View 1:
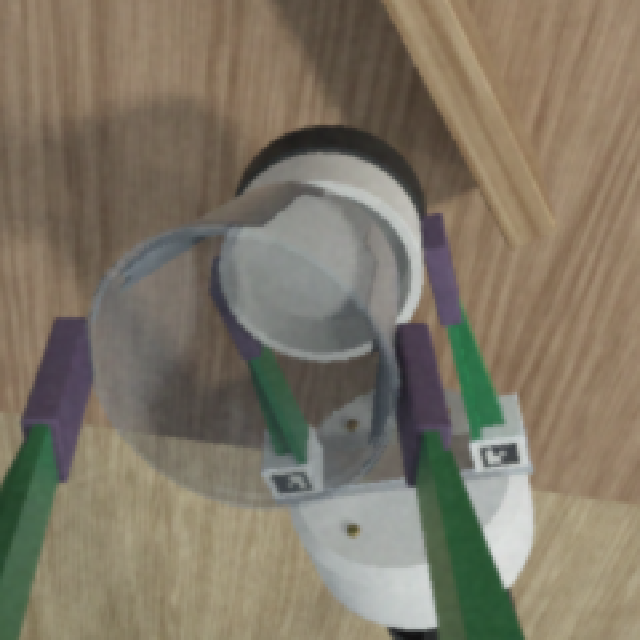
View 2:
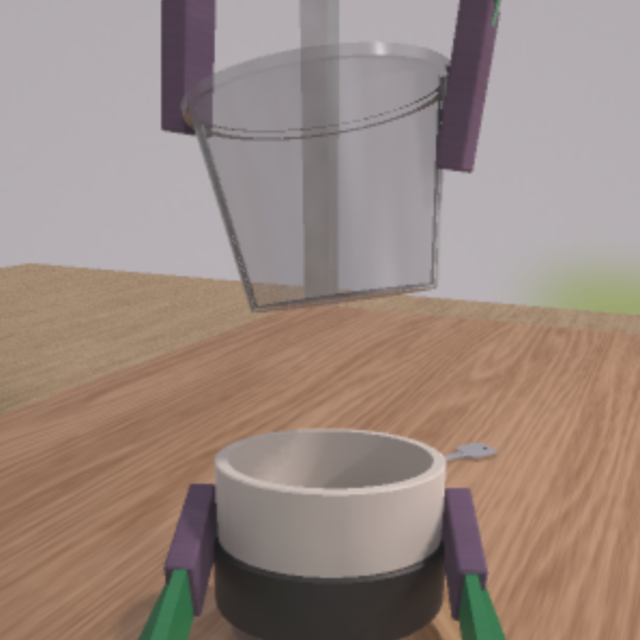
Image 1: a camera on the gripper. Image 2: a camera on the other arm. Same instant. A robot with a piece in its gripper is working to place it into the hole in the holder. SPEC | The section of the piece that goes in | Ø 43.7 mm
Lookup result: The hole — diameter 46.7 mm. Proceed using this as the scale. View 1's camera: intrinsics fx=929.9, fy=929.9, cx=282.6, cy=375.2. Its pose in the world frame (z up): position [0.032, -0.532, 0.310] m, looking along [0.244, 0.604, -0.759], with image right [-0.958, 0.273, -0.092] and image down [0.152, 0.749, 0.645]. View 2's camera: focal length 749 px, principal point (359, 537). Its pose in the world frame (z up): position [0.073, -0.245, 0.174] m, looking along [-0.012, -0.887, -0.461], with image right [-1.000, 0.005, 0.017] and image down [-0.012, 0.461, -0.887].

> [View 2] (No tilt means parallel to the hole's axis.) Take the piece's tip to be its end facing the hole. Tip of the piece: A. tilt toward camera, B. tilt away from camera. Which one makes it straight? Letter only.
B
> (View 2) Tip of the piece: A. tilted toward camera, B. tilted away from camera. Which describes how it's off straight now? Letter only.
A
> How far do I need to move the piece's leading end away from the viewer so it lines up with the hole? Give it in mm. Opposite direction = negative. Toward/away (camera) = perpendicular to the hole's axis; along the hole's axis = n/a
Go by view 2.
-17.4
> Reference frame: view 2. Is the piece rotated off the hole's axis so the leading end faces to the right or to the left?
Right
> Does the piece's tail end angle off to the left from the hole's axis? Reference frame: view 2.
Yes
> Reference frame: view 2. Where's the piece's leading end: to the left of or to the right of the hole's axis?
Right
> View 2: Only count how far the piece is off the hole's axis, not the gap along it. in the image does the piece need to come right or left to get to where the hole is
left
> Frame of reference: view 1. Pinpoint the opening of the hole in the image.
(319, 277)
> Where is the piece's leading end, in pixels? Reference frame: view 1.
(299, 279)
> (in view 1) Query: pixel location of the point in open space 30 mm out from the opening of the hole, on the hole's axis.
(309, 340)
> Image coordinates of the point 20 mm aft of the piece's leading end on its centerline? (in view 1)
(272, 321)
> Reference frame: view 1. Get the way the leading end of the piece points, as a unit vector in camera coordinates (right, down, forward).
[0.28, -0.50, 0.82]
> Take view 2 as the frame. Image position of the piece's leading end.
(344, 300)
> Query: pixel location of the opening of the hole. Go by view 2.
(330, 456)
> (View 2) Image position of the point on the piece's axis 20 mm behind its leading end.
(332, 208)
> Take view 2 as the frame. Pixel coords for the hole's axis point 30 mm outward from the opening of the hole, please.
(331, 320)
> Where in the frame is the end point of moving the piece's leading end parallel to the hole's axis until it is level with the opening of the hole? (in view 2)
(342, 437)
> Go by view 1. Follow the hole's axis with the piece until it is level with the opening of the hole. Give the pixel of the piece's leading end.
(312, 214)
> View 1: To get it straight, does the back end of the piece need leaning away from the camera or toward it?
Away from the camera
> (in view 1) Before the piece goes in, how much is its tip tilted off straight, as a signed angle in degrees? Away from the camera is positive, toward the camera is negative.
+2°
